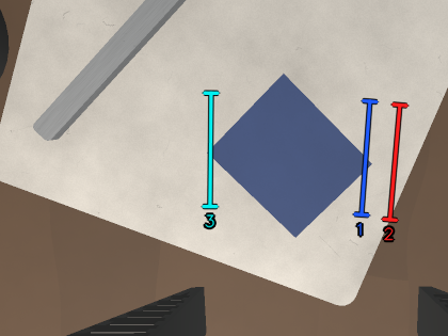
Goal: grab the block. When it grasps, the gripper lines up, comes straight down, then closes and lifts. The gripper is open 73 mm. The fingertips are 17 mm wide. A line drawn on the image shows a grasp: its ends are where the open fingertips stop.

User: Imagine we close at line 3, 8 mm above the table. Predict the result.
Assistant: It slips out as the fingers close.
